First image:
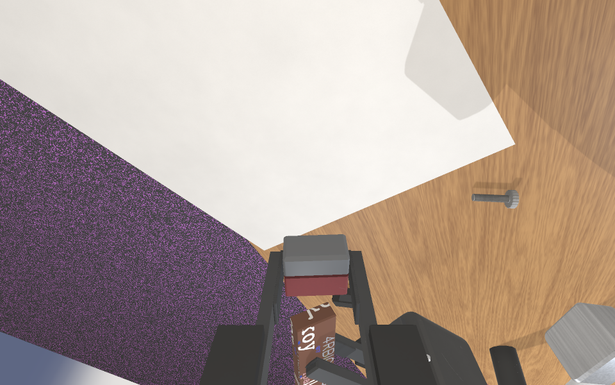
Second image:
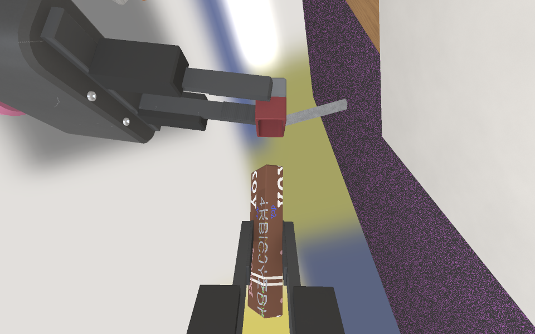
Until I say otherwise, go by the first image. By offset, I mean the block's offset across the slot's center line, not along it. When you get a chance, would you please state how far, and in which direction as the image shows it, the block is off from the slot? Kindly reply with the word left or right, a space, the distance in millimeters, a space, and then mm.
left 1.3 mm
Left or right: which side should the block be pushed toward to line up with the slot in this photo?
right
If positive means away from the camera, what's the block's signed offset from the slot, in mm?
-2.0 mm
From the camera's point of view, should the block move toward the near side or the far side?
Toward the far side.
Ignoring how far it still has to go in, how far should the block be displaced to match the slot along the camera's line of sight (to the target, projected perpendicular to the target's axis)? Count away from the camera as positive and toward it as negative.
+2.0 mm
